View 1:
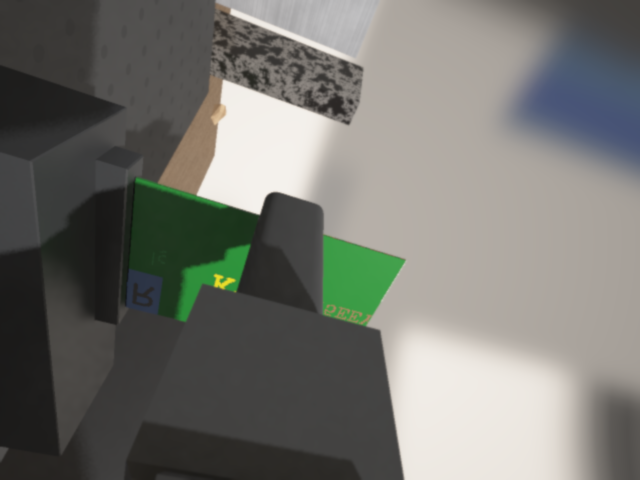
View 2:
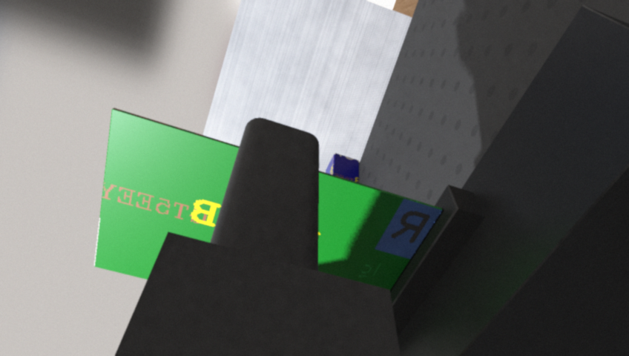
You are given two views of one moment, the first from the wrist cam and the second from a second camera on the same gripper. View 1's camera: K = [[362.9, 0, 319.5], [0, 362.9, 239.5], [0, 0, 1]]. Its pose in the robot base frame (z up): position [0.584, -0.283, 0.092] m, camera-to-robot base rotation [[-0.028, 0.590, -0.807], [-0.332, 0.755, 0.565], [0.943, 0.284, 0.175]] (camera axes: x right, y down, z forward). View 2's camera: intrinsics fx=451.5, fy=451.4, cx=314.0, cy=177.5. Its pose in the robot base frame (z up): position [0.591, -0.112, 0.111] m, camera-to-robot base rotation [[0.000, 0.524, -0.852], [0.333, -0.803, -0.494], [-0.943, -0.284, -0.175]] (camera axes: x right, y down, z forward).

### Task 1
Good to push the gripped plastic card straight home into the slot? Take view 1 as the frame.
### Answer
Yes. It's lined up and straight, so slide it straight in.
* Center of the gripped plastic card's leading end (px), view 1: (130, 249)
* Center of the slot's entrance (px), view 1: (129, 249)
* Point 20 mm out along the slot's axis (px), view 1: (191, 266)
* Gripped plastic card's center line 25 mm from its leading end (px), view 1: (207, 270)
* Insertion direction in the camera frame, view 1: [-0.94, -0.28, -0.17]
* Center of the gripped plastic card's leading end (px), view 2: (398, 276)
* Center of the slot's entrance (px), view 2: (399, 277)
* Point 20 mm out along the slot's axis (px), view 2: (336, 260)
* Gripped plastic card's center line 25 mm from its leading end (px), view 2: (319, 255)
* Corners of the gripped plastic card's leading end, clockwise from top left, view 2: (439, 212), (440, 214), (364, 329), (364, 327)
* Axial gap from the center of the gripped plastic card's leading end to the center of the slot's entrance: 0 mm
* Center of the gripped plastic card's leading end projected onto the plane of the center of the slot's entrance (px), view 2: (399, 276)
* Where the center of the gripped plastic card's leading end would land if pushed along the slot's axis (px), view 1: (129, 249)

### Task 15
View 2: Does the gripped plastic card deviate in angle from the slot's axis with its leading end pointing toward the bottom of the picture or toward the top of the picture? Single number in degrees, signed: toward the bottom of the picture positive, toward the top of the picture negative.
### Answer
0
